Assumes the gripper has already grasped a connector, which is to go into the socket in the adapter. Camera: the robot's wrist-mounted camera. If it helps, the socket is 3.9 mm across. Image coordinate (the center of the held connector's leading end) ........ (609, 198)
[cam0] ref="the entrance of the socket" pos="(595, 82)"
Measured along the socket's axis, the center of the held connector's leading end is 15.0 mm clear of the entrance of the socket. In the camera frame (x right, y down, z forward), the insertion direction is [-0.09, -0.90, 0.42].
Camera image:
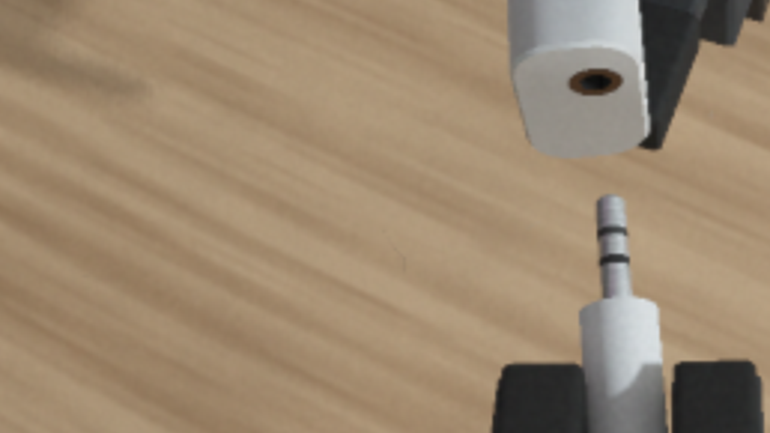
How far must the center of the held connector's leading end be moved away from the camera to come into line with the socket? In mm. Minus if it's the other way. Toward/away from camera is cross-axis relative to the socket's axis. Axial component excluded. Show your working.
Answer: Tip at (609, 198), socket at (595, 82)
Gap along the axis ≈ 15.0 mm
Pushed straight in, it lands at (601, 86)
Its miss has a component of 4.2 px away from the camera
Scale that way ≈ 4.08 px/mm
Offset = 4.2 / 4.08 = 1.0 mm
=> -1.0
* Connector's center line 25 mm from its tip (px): (625, 405)
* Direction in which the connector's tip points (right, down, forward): [-0.09, -0.90, 0.43]
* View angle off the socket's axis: 61°
